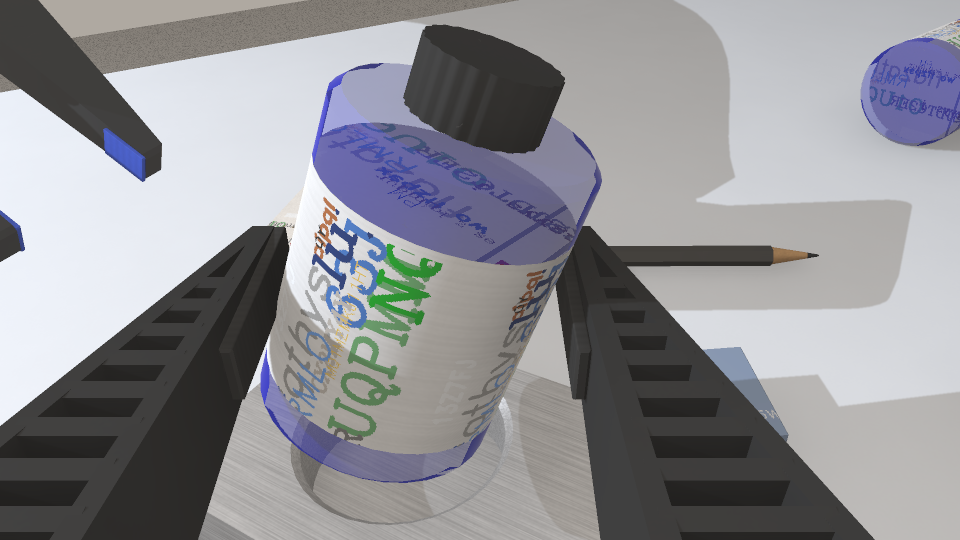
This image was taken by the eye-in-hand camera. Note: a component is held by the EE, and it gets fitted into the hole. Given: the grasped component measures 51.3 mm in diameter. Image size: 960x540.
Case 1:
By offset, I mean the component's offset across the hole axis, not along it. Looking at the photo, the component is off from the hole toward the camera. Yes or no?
Yes
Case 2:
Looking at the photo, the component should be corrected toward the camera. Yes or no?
No
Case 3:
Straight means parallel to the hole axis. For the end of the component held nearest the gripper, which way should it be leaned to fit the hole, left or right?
left
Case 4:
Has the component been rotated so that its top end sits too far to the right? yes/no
yes
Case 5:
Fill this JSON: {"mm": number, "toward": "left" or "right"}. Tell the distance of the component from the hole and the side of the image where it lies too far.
{"mm": 4.9, "toward": "left"}
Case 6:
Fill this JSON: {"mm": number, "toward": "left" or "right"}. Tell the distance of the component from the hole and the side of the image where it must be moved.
{"mm": 4.9, "toward": "right"}
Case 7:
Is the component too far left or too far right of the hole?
left
